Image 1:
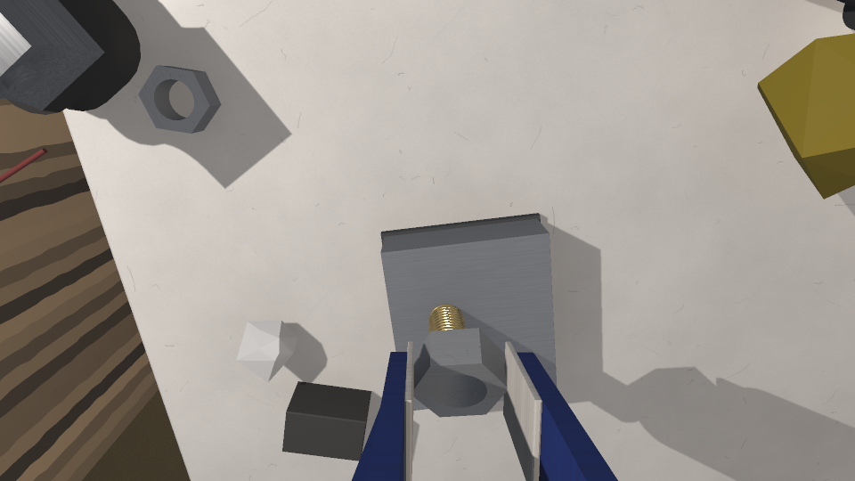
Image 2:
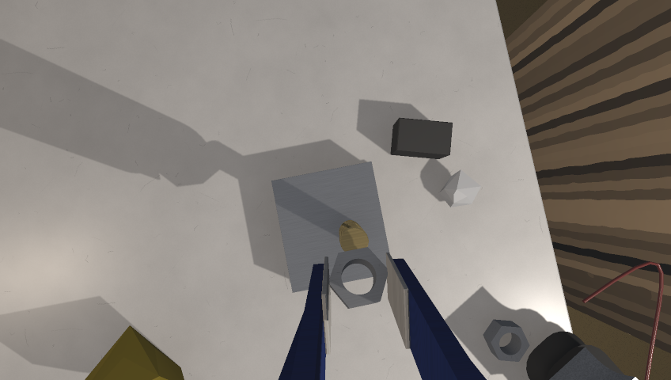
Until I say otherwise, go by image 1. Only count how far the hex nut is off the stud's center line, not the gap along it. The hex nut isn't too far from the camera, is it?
No, it isn't.

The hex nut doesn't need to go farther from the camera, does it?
Yes, it does.

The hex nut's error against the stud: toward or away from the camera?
Toward

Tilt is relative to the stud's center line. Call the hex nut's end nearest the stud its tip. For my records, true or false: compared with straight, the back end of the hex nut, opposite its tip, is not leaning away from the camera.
False

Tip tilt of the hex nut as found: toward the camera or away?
As found, the tip is tilted 21° toward the camera.

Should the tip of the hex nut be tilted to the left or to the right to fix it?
The tip should be tilted to the left.

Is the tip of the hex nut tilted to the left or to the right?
The tip is tilted to the right.

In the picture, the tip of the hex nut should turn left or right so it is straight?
left

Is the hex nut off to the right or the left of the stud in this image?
The right
